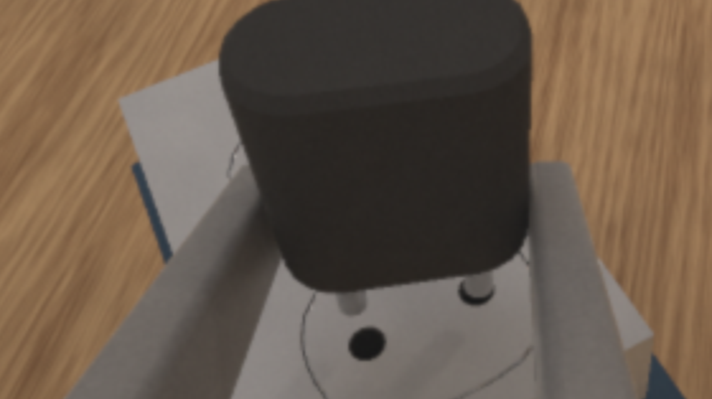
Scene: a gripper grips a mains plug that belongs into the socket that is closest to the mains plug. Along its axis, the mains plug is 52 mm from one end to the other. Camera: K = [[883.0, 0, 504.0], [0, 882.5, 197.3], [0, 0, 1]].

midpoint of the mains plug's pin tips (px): (416, 296)
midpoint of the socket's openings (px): (422, 316)
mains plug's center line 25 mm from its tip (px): (400, 192)
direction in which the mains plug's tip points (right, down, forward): [0.01, 0.62, 0.78]
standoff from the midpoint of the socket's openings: 6.3 mm
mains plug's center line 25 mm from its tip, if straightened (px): (387, 198)
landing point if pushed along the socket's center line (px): (422, 316)
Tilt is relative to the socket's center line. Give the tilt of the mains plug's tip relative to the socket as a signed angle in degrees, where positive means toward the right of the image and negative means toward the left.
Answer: -4.2°
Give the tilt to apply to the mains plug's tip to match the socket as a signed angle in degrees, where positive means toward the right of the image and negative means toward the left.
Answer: +4.2°
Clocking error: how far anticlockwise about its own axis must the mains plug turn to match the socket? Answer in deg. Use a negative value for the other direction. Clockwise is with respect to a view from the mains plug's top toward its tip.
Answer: 18.3
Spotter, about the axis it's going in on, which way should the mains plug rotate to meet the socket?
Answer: Counterclockwise
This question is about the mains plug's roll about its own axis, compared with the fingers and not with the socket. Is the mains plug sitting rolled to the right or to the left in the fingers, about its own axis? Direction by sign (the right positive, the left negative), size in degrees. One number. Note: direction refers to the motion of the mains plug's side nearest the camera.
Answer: 9.1
